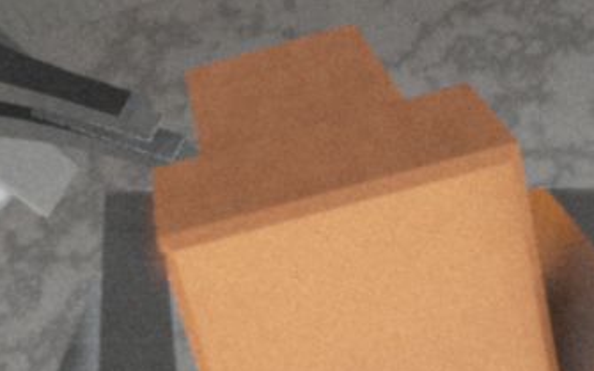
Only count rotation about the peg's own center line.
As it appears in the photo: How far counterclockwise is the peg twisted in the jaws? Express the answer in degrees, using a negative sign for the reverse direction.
16
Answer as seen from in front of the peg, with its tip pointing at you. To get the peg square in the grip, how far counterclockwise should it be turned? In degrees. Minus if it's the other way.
16
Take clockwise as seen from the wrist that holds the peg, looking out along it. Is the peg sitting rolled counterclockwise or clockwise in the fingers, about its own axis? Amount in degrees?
counterclockwise, 16°
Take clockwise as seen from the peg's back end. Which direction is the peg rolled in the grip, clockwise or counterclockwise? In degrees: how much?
counterclockwise, 16°
